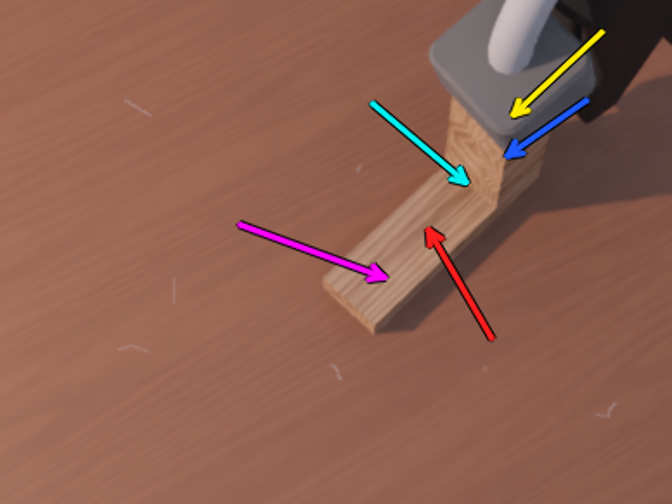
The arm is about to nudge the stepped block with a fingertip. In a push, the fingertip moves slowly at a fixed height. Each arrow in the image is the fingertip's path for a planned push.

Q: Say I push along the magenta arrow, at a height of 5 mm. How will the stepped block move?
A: It slides, and turns counterclockwise by about 25° (seen from above).

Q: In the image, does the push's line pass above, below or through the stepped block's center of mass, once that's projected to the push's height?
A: Below it

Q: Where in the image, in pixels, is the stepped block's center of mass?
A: [473, 168]

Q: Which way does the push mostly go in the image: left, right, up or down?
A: right

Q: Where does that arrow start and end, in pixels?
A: From [240, 224] to [384, 277]
